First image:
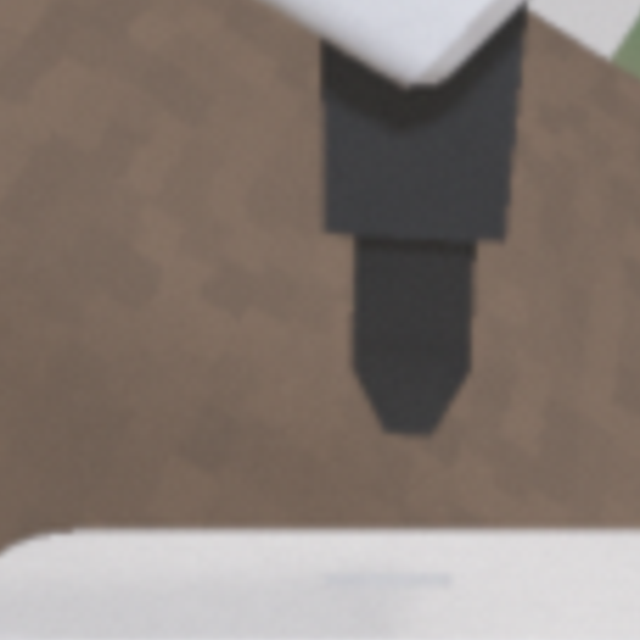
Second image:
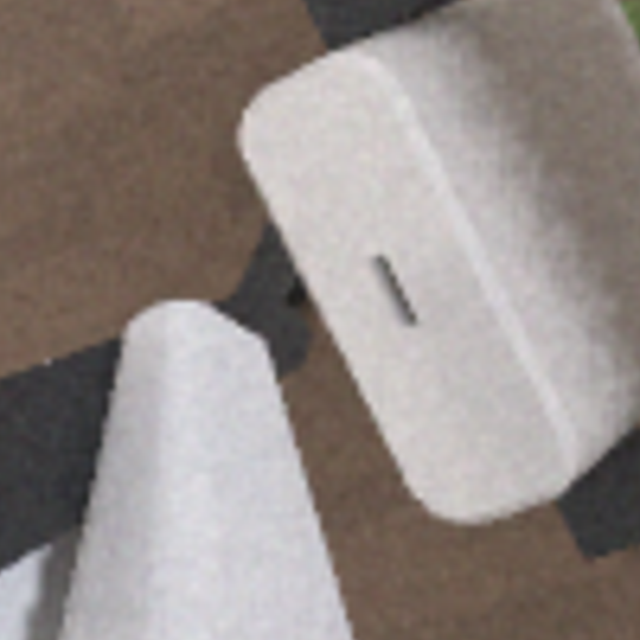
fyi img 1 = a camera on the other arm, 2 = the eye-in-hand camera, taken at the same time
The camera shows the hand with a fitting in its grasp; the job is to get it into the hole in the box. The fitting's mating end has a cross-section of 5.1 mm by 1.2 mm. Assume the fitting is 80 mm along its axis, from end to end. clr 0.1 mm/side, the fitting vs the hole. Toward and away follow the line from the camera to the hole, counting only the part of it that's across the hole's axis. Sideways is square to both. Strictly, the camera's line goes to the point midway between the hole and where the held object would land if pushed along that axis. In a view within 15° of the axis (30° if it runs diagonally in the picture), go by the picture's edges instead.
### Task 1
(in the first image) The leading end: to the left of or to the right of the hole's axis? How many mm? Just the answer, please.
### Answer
Right, 1.0 mm
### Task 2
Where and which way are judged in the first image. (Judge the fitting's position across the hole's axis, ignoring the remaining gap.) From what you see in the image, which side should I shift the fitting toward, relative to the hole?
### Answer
The left
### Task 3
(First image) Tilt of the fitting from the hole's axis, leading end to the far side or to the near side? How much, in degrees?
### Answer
Near side, 1.2°
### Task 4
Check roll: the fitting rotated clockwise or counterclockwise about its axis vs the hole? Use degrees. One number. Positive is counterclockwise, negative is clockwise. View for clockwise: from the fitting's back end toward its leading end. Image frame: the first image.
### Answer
0.0
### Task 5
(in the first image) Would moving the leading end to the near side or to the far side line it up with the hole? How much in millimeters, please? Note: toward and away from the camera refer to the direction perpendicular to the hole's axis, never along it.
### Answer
Near side, 4.5 mm
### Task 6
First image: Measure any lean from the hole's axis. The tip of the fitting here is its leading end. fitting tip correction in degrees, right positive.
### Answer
3.1
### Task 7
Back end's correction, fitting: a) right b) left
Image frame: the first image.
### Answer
b
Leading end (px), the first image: (408, 433)
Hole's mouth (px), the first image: (388, 581)
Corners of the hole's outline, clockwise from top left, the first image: (325, 574), (451, 574), (451, 587), (323, 587)
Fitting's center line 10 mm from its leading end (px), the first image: (417, 206)
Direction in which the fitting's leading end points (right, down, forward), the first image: [-0.05, 0.92, 0.39]
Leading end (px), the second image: (303, 324)
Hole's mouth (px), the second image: (392, 291)
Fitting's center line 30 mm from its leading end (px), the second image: (44, 448)
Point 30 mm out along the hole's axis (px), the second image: (170, 429)
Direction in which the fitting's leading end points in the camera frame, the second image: [0.64, -0.26, 0.72]
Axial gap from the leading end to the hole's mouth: 5.0 mm
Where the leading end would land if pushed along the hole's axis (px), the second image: (336, 304)
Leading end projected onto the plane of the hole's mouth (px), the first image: (410, 541)
